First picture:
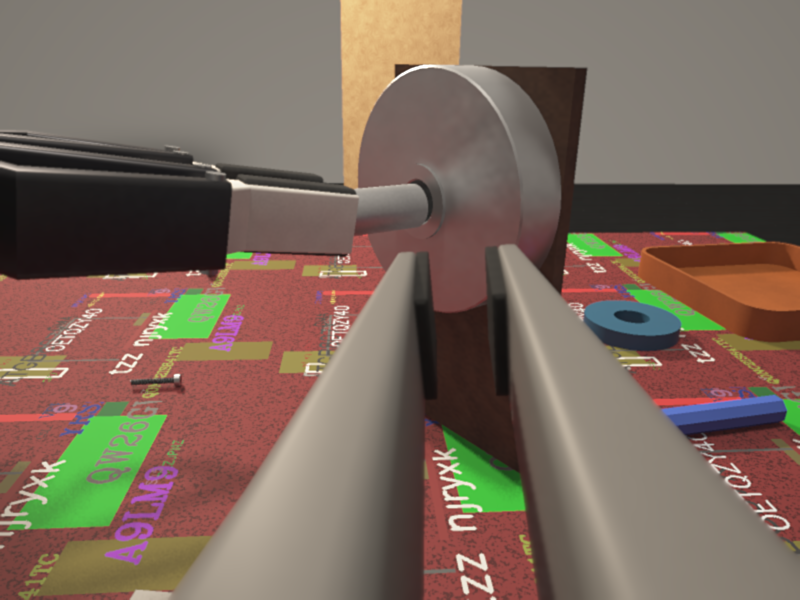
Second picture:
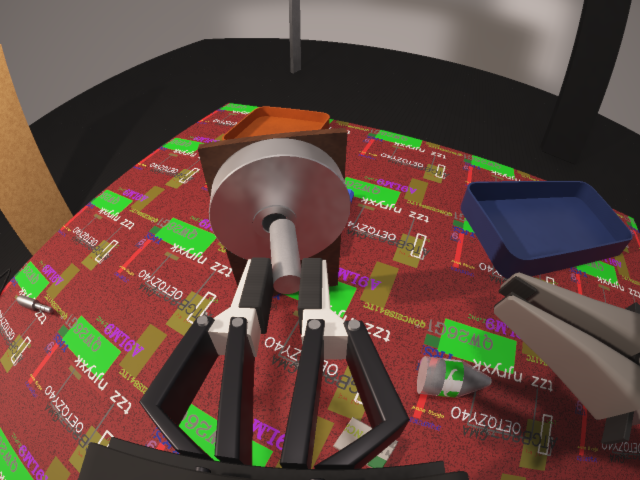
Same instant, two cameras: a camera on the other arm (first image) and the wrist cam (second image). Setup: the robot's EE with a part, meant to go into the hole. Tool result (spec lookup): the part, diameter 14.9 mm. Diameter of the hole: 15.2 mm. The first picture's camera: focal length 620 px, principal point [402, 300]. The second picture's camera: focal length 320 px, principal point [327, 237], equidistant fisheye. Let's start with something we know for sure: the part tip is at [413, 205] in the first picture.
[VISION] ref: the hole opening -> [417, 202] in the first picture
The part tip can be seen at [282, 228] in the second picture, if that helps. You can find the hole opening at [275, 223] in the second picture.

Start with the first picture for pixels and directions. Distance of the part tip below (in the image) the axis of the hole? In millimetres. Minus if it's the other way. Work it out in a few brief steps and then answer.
Leading end at [413, 205], hole at [417, 202]
Gap along the axis ≈ 4.9 mm
Pushed straight in, it lands at [424, 204]
Its miss has a component of 3.2 px toward the bottom of the picture
Scale that way ≈ 2.89 px/mm
Offset = 3.2 / 2.89 = 1.1 mm
So: 1.1

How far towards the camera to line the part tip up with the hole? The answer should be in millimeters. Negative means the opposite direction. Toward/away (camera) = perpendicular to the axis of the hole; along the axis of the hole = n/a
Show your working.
The first picture: leading end at [413, 205], hole at [417, 202]
The second picture: leading end at [282, 228], hole at [275, 223]
Let g be the gap along the axis, d the offset away from the first picture's camera, and s the offset downward in the first picture
s ≈ 1.1 mm
In the first picture it looks 1.4 mm out along the axis: 0.77 g + 0.64 d = 1.4
In the second picture it looks 3.9 mm across the axis (right is positive): -0.96 d + 0.29 s = 3.9
Solving: g = 4.9 mm, d = -3.7 mm
So: -3.7

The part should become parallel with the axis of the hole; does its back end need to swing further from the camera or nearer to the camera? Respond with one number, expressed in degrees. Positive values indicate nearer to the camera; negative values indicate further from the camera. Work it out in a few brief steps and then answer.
Leading end at [413, 205]
20 mm back along its center line: [366, 211]
If it were straight, that would be at [366, 213]
The difference has a component of 0.5 px further from the camera
At about 1.79 px/mm, that's 0.5 / 1.79 = 0.3 mm
Its back end leans asin(0.3 / 20) = 1° that way, so its leading end points nearer to the camera
So: 1
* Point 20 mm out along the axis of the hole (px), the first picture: [371, 209]
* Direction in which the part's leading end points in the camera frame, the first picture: [0.79, -0.18, 0.59]
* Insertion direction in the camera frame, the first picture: [0.77, -0.22, 0.60]
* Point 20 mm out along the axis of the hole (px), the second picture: [277, 248]
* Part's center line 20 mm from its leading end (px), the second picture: [284, 253]
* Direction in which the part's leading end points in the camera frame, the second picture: [-0.17, -0.69, 0.71]
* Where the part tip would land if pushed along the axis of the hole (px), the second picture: [281, 222]
